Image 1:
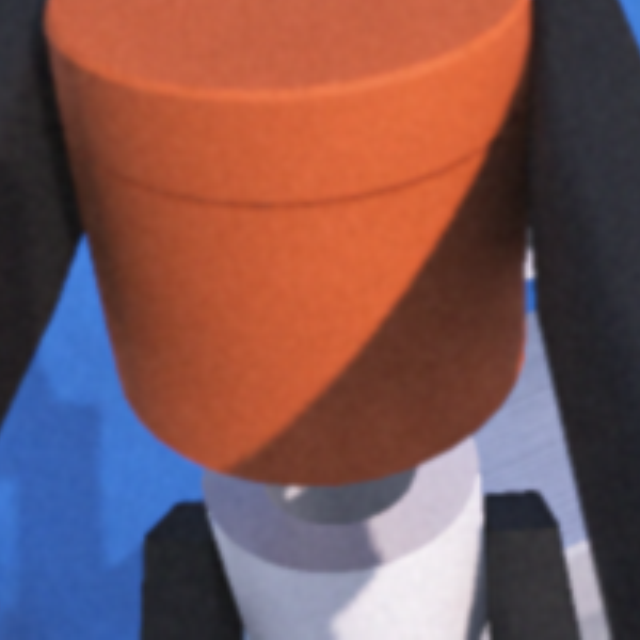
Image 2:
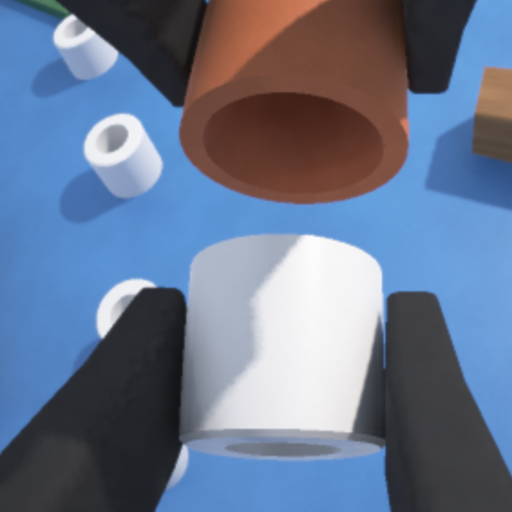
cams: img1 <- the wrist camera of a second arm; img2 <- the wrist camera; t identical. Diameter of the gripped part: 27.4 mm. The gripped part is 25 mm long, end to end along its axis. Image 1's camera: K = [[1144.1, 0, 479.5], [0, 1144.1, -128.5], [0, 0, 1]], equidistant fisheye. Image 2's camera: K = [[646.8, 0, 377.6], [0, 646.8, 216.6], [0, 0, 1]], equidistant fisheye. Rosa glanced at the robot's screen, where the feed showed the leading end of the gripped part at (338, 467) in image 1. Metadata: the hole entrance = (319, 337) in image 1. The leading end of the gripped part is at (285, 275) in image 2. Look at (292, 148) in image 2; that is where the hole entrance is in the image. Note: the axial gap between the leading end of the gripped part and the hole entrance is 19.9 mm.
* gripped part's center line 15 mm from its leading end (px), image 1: (356, 557)
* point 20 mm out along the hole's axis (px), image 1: (338, 488)
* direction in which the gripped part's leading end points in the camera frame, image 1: [-0.05, -0.95, -0.31]
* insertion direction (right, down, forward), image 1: [-0.01, -0.95, -0.30]
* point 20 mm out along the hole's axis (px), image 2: (282, 268)
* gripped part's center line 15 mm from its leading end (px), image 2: (283, 377)
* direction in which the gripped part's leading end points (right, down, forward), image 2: [-0.03, -0.89, 0.46]
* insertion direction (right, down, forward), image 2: [0.01, -0.89, 0.46]
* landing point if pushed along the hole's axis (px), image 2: (295, 158)
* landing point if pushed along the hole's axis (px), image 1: (321, 317)
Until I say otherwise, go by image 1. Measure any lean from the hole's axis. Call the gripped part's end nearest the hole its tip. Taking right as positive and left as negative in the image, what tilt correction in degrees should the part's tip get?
2°
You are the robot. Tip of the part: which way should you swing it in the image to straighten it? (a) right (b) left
a
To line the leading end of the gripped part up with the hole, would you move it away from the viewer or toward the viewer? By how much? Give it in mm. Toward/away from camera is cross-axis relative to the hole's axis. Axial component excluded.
3 mm toward
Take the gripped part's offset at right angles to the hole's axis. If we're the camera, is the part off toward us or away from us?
away from us
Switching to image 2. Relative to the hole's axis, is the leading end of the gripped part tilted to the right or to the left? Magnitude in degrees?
2 degrees left
